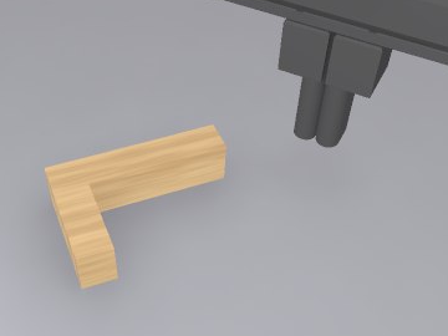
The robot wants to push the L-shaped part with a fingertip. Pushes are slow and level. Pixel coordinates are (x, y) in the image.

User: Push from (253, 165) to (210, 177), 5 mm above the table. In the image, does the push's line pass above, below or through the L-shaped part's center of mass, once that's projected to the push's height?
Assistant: Through it

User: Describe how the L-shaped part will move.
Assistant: It slides along with almost no turn.
